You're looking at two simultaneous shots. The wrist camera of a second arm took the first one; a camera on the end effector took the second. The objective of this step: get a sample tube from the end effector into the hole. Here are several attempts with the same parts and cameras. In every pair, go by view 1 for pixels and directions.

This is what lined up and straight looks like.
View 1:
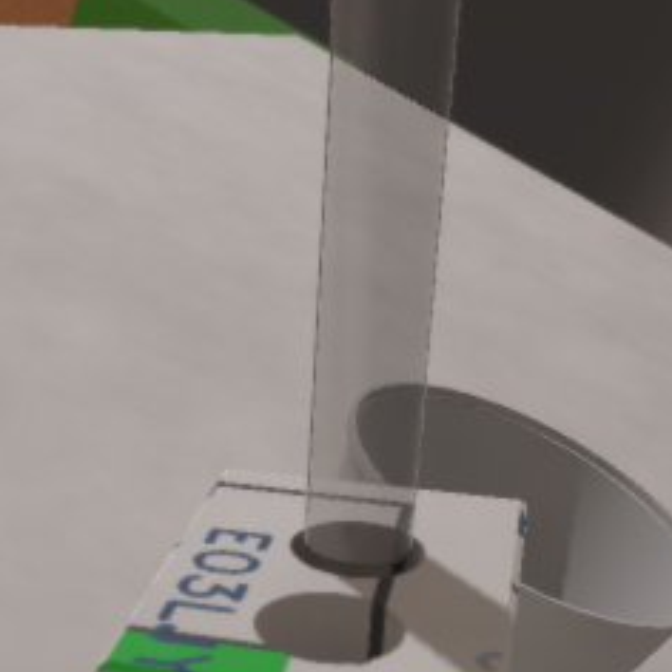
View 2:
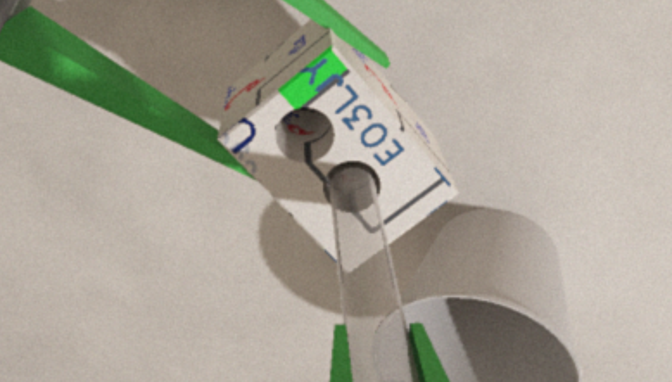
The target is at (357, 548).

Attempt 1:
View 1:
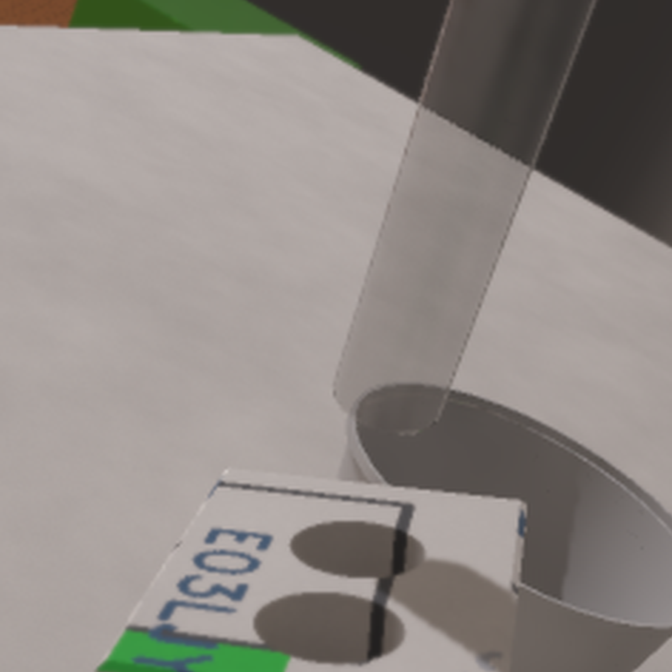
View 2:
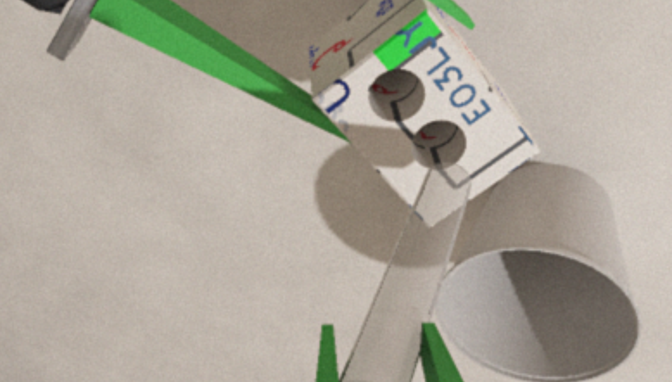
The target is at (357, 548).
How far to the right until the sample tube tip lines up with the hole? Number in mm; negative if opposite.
-2

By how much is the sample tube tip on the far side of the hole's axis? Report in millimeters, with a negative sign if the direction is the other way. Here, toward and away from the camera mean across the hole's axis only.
2

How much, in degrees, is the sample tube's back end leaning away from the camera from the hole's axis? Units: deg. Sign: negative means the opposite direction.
-14
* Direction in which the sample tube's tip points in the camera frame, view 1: [-0.18, 0.76, 0.63]
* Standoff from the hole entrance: 18 mm

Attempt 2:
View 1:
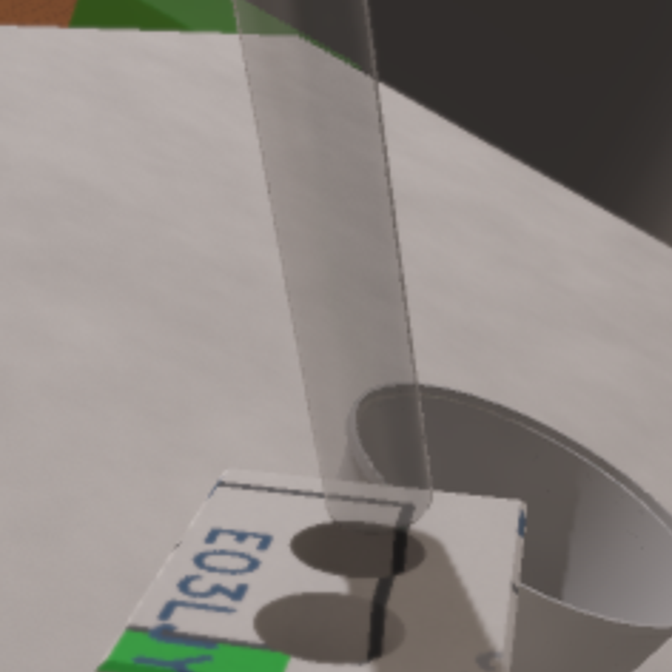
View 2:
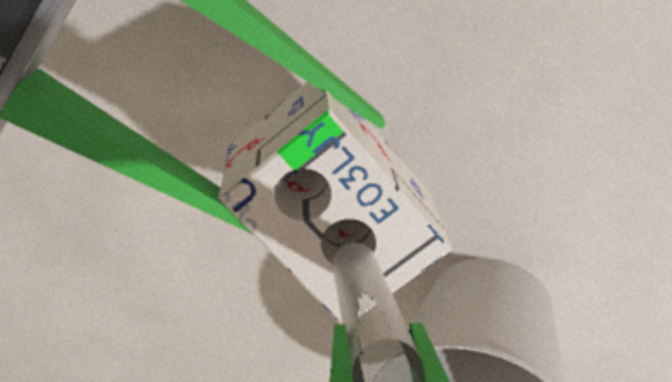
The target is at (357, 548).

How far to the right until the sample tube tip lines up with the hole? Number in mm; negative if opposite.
-2

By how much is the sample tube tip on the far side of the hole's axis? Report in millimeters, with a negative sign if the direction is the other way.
4

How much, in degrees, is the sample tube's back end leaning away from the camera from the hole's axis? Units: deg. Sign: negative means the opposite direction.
-12
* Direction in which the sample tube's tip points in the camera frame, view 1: [0.21, 0.82, 0.54]
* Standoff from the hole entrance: 4 mm

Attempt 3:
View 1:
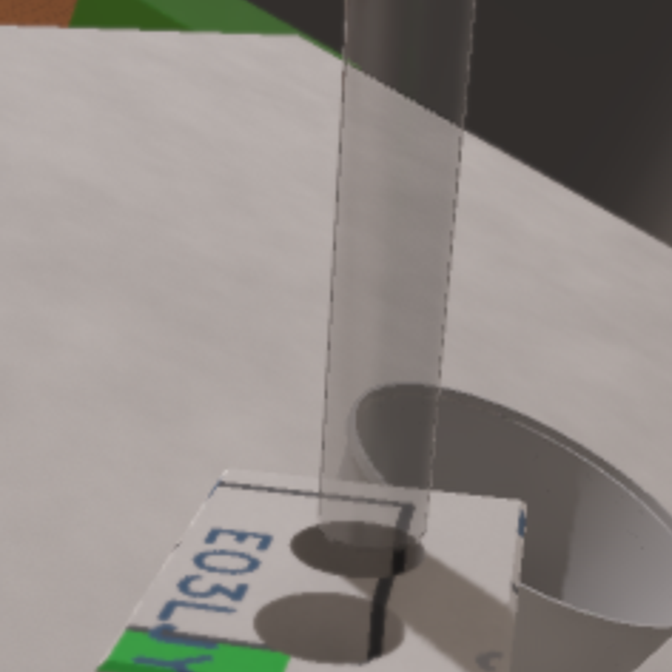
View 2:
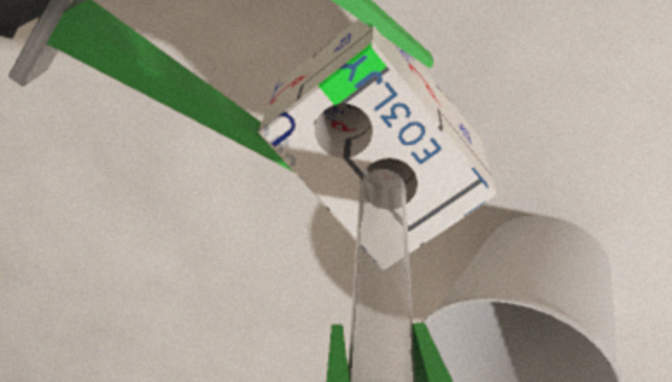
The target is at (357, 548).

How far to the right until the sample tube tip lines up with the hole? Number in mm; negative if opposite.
-2

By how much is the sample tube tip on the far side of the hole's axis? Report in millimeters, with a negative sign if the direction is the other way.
-1

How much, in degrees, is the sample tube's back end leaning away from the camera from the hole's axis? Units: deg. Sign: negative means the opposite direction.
0
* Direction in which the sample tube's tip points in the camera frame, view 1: [-0.01, 0.92, 0.40]
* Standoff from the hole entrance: 3 mm

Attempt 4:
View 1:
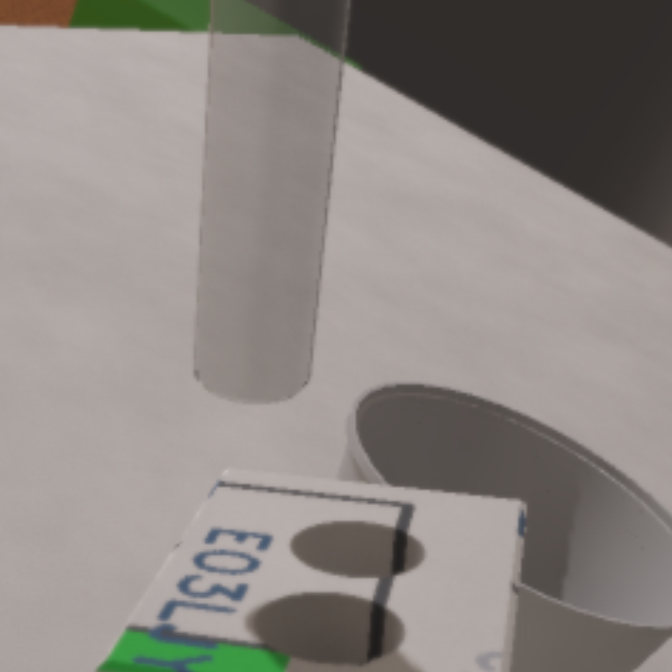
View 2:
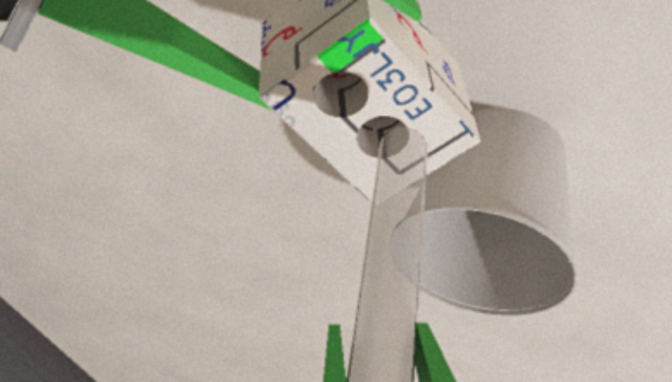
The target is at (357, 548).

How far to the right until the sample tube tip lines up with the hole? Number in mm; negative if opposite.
14

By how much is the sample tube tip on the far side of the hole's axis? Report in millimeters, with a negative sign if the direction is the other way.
-8

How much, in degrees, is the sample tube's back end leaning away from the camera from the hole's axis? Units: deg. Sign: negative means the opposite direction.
-10
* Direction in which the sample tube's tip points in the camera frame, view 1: [-0.03, 0.82, 0.56]
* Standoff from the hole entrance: 24 mm

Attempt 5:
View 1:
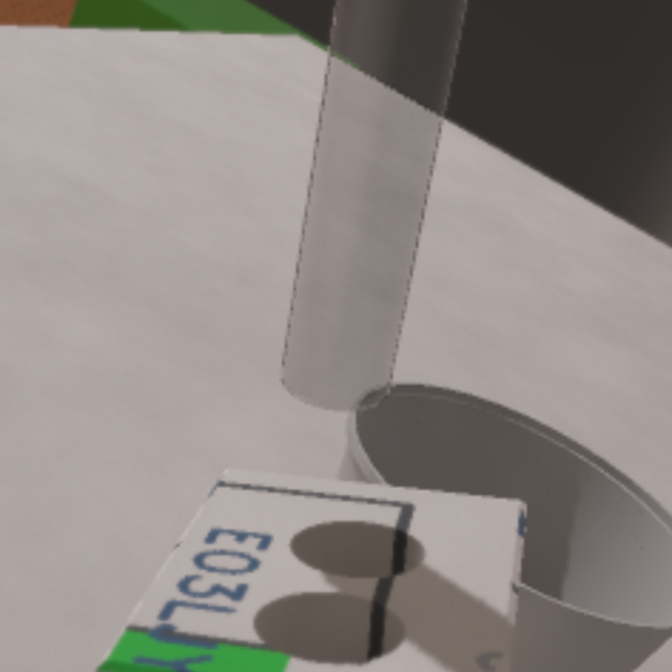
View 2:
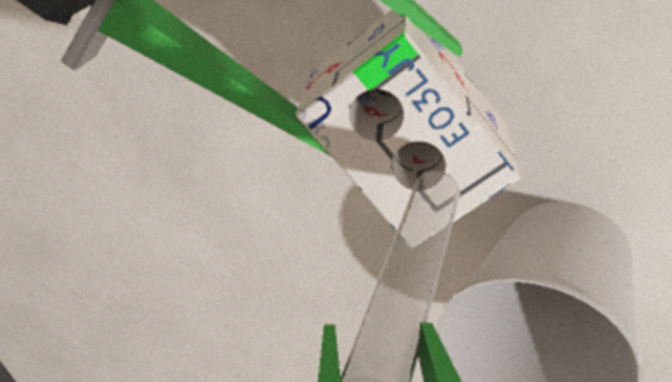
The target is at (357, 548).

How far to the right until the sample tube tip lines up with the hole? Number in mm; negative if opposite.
4

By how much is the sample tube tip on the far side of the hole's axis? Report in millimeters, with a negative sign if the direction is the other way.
3

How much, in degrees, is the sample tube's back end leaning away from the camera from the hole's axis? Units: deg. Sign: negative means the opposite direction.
-7
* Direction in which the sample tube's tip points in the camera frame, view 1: [-0.10, 0.85, 0.51]
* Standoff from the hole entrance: 20 mm
